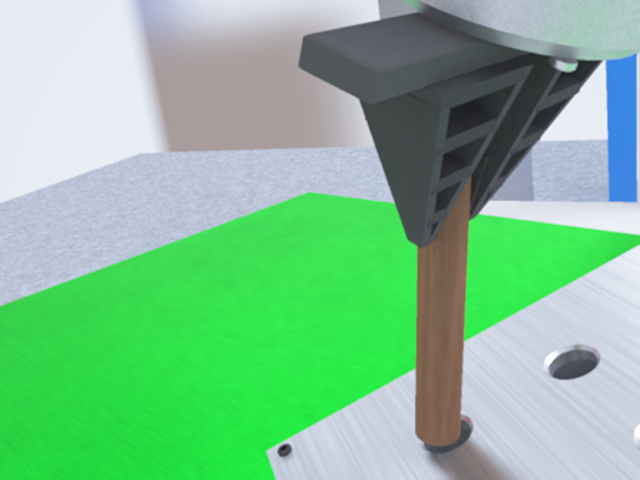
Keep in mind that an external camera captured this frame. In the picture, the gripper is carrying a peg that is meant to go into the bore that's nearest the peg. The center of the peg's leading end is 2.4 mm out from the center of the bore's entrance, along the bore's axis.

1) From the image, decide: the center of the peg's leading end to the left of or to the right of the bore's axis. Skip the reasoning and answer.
Left
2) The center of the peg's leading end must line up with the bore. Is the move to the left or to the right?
Right
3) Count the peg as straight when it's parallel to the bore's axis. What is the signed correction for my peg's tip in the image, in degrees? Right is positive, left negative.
21°
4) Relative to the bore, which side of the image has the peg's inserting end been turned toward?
Left
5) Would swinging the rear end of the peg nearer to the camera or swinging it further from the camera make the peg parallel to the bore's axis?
Further
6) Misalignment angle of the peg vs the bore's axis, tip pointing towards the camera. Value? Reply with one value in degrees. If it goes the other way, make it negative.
-4
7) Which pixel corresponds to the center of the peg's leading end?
(437, 431)
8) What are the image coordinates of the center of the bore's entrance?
(445, 432)
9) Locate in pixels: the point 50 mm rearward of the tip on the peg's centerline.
(441, 267)
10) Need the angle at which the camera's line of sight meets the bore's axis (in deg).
53 degrees
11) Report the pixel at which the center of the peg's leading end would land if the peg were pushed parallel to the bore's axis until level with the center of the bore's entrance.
(440, 438)
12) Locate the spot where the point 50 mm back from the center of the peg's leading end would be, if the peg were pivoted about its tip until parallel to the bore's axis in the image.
(367, 281)
